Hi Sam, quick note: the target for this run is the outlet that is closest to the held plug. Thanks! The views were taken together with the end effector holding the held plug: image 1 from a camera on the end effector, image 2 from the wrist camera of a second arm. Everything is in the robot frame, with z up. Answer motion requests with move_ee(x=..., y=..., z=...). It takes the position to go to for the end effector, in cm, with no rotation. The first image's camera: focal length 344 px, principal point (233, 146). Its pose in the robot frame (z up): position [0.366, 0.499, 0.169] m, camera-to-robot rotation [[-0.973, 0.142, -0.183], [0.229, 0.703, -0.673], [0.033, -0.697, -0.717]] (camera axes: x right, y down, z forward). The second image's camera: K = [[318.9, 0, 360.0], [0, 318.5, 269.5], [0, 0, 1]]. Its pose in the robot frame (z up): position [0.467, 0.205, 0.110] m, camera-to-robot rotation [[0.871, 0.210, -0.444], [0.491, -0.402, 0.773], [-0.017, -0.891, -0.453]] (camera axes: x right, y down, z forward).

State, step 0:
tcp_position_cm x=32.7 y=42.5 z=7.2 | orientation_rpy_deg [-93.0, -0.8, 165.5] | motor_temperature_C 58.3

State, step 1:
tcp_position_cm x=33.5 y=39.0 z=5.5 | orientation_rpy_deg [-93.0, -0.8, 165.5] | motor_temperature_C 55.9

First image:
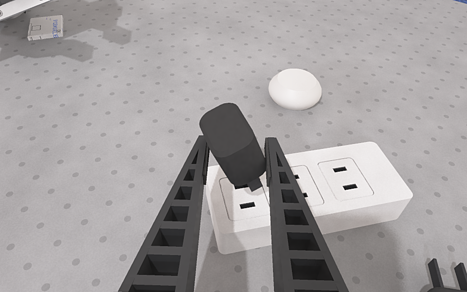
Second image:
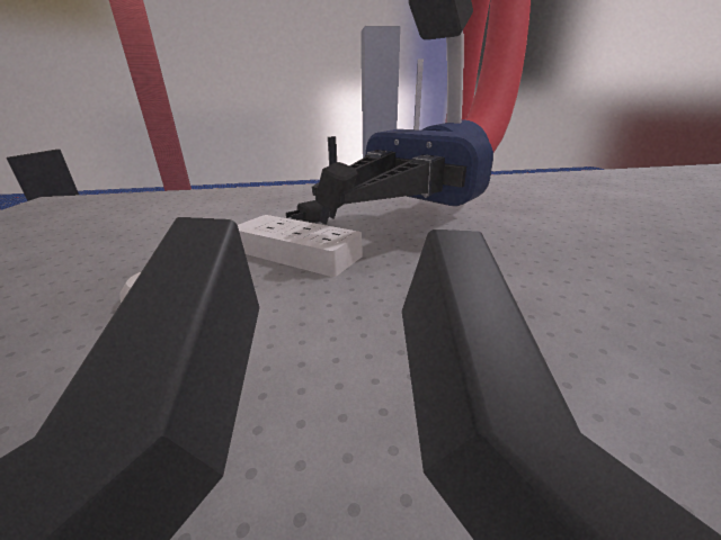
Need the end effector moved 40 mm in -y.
move_ee(x=33.5, y=35.0, z=5.5)
